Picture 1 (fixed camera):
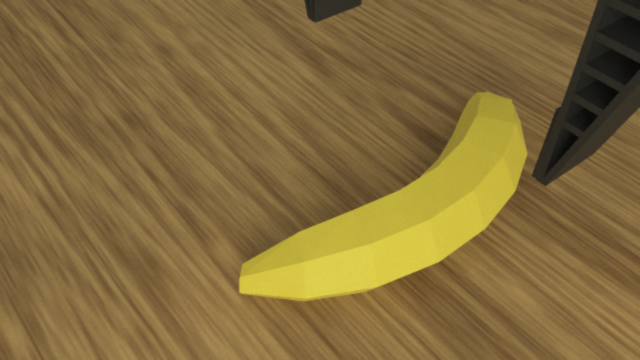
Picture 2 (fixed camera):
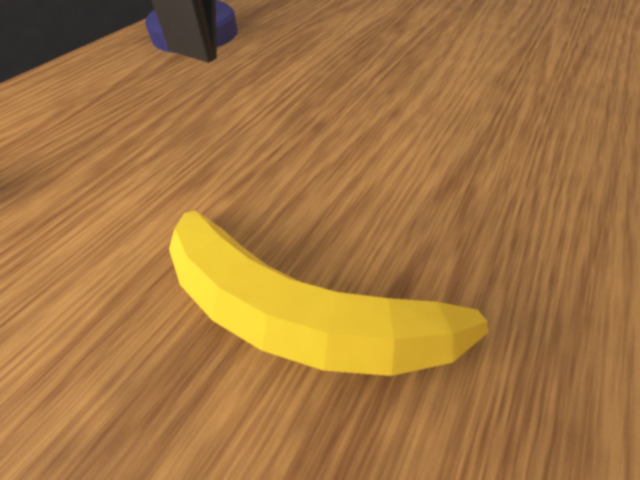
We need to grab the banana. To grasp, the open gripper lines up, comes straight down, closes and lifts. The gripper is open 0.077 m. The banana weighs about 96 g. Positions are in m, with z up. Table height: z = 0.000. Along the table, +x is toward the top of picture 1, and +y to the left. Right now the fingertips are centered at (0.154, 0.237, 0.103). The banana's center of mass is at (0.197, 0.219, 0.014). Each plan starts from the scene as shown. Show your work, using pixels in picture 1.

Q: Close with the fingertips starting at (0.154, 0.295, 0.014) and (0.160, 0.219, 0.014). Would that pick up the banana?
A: Open fingertips: (233, 280) and (446, 269)
Their height above the table: 0.014 m
Way in: a finger hits the banana at (444, 243).
Answer: No

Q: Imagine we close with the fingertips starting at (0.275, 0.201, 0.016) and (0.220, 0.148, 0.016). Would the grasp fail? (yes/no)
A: Open fingertips: (447, 79) and (589, 156)
Their height above the table: 0.016 m
Way in: clear.
The fingers overlap it by 0.009 m from their tips.
They meet a corner or a slope.
That's too steep for friction to hold.
Answer: yes
